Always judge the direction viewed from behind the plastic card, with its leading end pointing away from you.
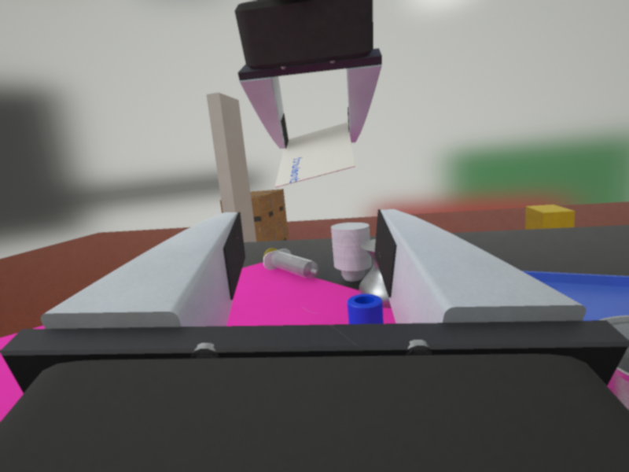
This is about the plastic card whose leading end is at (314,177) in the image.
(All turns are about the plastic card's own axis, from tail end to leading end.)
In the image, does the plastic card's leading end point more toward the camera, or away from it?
Toward
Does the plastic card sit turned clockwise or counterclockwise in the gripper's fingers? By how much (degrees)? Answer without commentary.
10° clockwise
